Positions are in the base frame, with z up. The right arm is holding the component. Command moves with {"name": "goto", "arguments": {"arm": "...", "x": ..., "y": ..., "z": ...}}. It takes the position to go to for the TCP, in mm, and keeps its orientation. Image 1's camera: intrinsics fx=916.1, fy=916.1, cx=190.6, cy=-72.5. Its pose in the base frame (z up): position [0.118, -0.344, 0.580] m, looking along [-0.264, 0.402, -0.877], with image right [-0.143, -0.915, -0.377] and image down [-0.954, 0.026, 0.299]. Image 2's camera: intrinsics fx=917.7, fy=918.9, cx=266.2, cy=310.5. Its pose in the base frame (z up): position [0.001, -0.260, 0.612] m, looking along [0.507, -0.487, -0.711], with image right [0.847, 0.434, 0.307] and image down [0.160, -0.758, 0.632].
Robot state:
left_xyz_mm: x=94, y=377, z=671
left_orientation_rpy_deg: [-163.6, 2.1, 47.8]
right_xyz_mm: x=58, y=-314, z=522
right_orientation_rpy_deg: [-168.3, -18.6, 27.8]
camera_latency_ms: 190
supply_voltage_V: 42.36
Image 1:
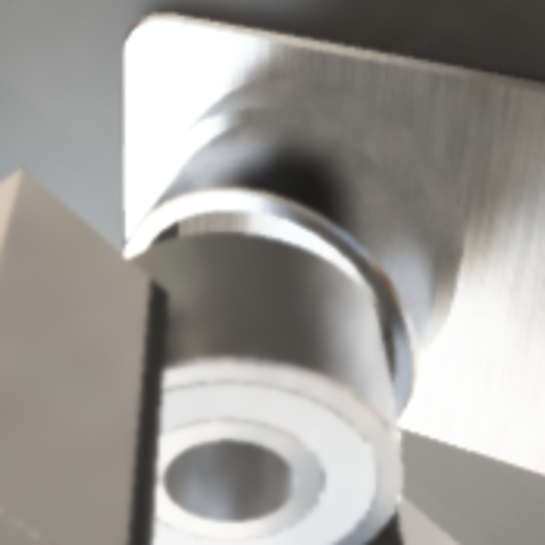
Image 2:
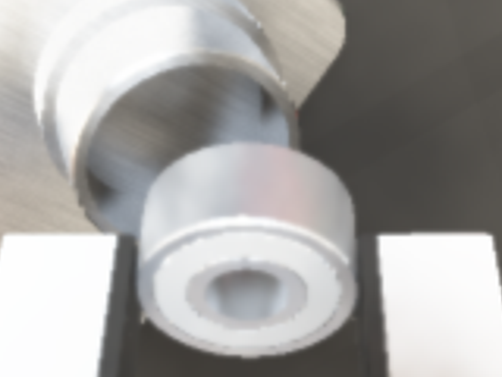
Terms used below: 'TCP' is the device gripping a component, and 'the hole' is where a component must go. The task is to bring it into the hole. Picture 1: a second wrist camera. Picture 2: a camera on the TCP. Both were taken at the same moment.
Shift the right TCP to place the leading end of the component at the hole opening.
{"name": "goto", "arguments": {"arm": "right", "x": 51, "y": -313, "z": 512}}
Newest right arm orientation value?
[-168.3, -18.6, 27.8]
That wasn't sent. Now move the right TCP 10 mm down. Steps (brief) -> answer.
Now at x=58, y=-314, z=522
Move by x=0, y=0, z=-10
x: 58 + 0 = 58
y: -314 + 0 = -314
z: 522 - 10 = 512
=> {"name": "goto", "arguments": {"arm": "right", "x": 58, "y": -314, "z": 512}}
